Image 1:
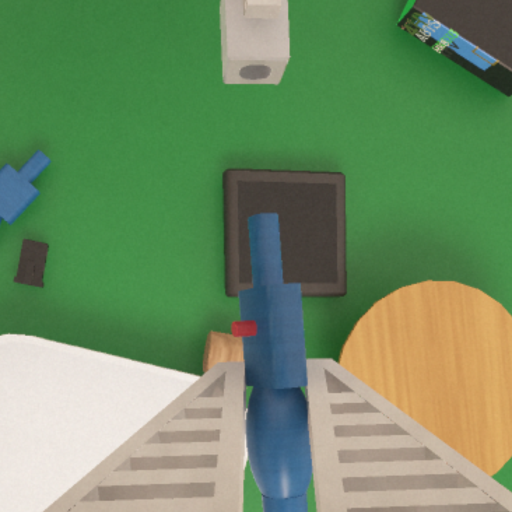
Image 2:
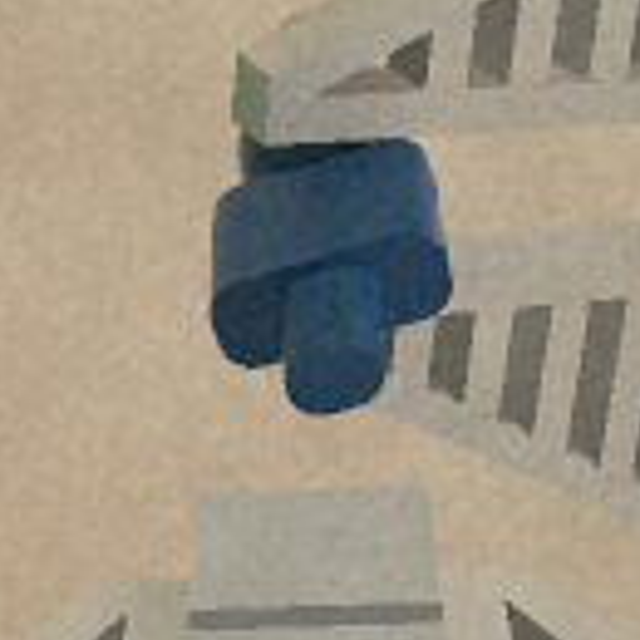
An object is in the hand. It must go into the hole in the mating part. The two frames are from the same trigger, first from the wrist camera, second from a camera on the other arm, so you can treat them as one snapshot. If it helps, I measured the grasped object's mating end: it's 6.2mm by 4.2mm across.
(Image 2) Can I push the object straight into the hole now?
Not yet. Swing the object's rear end 2° away from the camera, pivoting on its tip. Turn it 16° counterclockwise, as seen from its rear end. Move the object 2 mm left. Then push it straight in.
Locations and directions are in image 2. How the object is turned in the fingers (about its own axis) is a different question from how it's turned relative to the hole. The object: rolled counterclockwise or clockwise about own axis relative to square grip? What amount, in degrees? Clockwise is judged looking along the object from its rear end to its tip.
clockwise, 23°
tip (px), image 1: (262, 216)
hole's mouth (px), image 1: (255, 72)
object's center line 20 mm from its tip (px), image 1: (272, 338)
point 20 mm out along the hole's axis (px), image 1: (260, 196)
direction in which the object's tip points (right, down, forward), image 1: [-0.08, -0.99, -0.07]
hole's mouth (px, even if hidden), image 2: (314, 570)
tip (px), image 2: (335, 382)
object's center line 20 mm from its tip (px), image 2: (327, 248)
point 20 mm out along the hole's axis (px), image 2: (309, 408)
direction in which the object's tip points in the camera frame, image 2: [0.01, 0.53, -0.85]
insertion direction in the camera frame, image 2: [0.00, 0.50, -0.87]
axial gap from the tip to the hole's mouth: 23 mm
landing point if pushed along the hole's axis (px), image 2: (345, 567)
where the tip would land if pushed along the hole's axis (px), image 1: (256, 69)
